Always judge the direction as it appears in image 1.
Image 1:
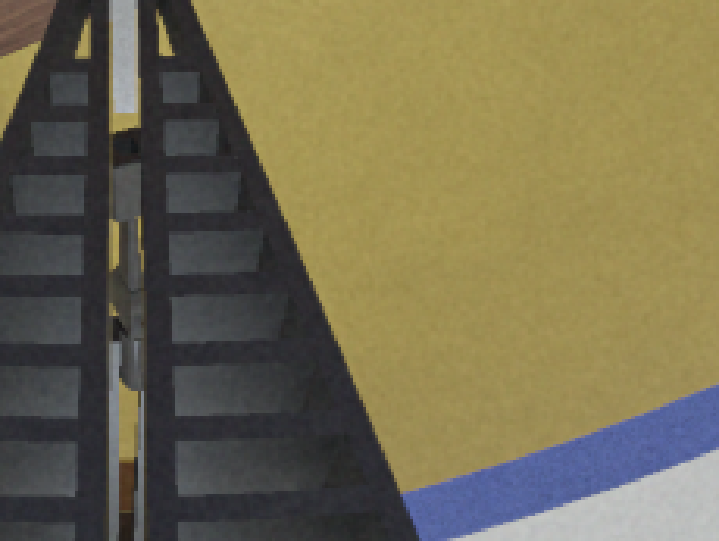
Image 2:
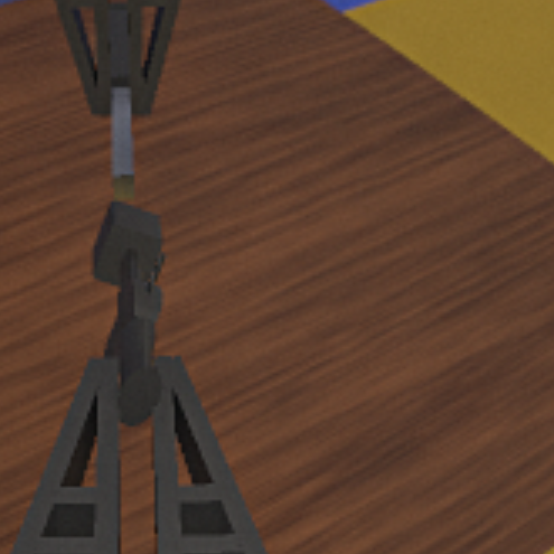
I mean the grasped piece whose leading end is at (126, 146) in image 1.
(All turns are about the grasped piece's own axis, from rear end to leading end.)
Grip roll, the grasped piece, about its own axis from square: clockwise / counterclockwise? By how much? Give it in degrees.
Counterclockwise, 21 degrees
